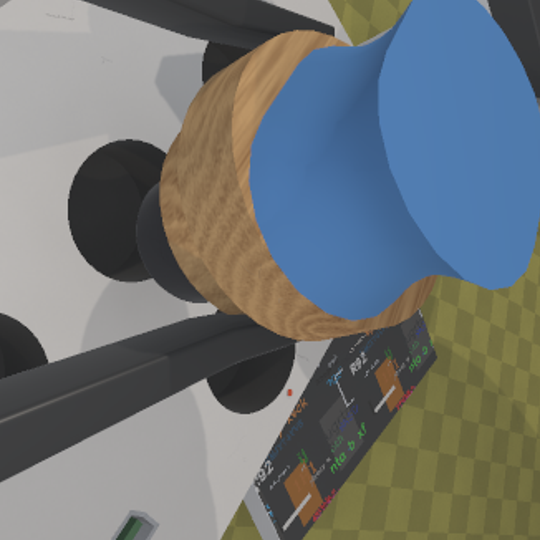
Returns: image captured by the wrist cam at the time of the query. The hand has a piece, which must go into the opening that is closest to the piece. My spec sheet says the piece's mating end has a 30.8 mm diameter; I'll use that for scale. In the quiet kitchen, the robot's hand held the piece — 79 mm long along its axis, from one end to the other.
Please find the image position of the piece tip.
(190, 239)
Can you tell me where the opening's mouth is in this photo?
(134, 210)
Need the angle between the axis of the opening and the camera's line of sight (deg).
33
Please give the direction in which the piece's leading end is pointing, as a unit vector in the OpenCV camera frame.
[-0.72, 0.29, 0.63]
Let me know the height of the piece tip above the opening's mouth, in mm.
15.6
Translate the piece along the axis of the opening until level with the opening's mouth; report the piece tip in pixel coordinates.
(152, 240)
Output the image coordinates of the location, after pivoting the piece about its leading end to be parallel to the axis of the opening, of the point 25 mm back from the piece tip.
(264, 237)
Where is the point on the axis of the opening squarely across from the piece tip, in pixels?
(173, 207)
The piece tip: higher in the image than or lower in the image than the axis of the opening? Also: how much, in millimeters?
7.7 mm lower
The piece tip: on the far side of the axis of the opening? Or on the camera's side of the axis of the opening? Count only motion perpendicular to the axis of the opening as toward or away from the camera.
Far side
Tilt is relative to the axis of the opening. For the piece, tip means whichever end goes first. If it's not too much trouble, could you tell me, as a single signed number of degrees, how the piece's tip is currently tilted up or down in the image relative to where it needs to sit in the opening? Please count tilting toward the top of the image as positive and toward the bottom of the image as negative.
-13°
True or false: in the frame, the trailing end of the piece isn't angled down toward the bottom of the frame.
True
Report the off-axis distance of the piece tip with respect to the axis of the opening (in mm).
9.0
